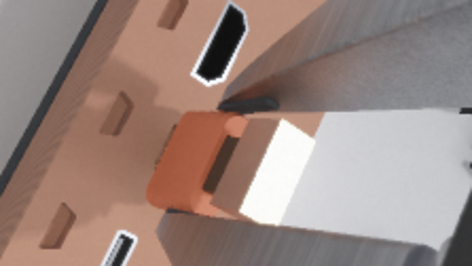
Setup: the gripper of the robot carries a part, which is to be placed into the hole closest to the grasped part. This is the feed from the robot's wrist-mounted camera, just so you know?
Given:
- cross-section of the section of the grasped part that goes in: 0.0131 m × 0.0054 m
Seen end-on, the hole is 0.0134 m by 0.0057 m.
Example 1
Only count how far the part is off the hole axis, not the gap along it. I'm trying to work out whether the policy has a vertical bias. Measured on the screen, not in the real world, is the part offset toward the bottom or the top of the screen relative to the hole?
Bottom
